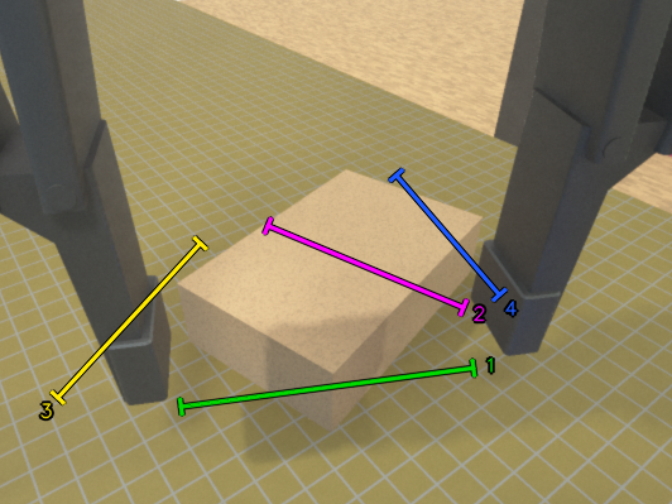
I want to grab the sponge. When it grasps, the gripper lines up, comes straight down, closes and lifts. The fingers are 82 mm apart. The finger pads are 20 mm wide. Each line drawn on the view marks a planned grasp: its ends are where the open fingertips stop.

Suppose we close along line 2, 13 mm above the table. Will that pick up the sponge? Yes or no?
Yes
